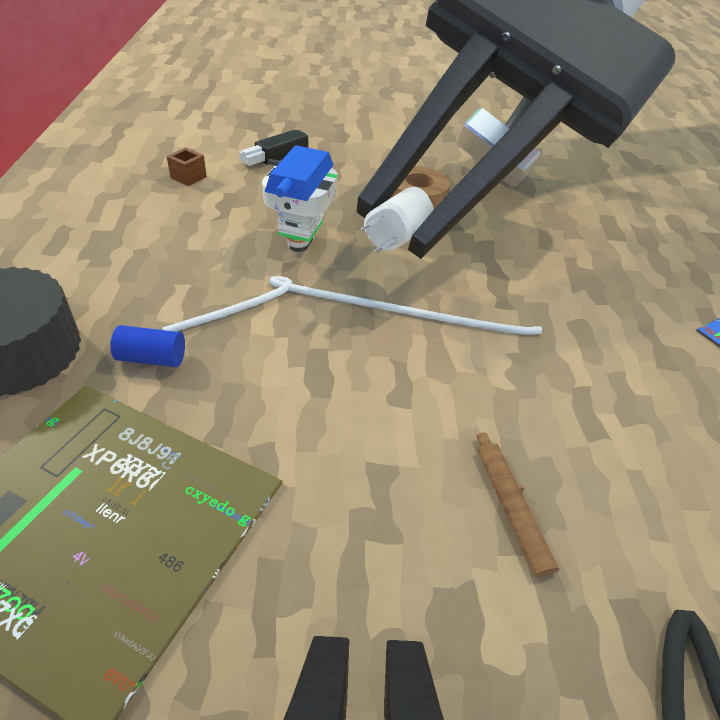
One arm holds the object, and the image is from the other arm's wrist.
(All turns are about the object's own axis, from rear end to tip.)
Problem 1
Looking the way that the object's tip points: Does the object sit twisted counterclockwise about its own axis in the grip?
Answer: yes
